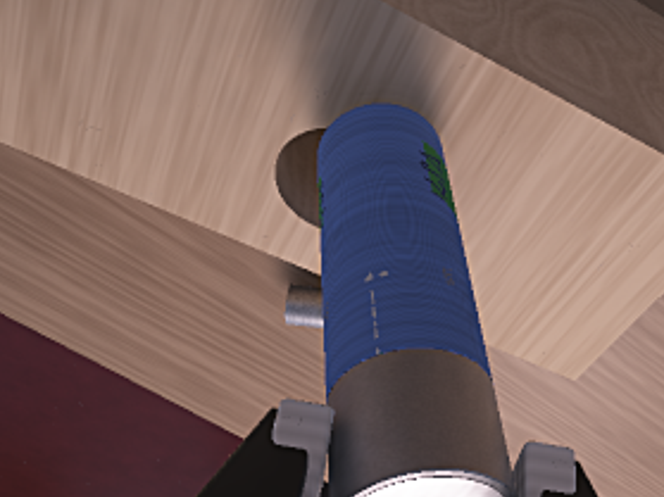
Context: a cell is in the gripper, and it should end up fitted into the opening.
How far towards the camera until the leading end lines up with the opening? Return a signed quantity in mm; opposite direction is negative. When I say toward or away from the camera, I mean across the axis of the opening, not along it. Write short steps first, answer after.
Leading end at (380, 158), opening at (337, 183)
Gap along the axis ≈ 3.0 mm
Pushed straight in, it lands at (382, 148)
Its miss has a component of 46.2 px nearer to the camera
Scale that way ≈ 4.8 px/mm
Offset = 46.2 / 4.8 = 9.6 mm
Final answer: -9.6
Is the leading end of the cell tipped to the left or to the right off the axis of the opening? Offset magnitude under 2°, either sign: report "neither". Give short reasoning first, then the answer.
Leading end at (380, 158)
50 mm back along its center line: (409, 386)
If it were straight, that would be at (331, 382)
The difference has a component of 76.1 px to the right
At about 7.94 px/mm, that's 76.1 / 7.94 = 9.6 mm
Its back end leans asin(9.6 / 50) = 11° that way, so its leading end points to the left
Final answer: left
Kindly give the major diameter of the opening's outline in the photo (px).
127
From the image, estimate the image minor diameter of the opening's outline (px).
101
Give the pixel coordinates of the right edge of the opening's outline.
(397, 200)
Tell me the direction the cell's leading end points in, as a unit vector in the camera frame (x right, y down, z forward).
[-0.14, -0.75, 0.65]
